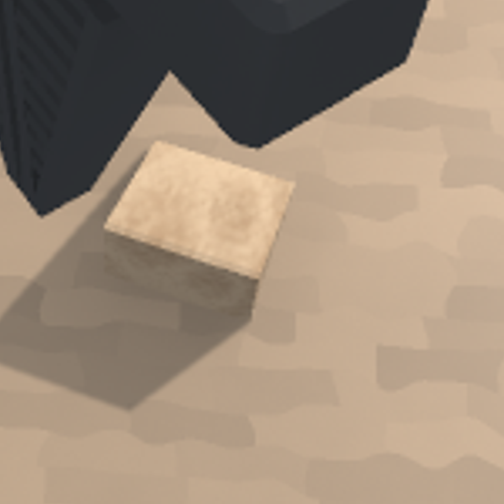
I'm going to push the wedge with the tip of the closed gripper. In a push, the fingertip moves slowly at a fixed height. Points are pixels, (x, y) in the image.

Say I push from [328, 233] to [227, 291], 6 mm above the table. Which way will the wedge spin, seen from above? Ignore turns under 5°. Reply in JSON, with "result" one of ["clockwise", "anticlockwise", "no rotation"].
{"result": "clockwise"}
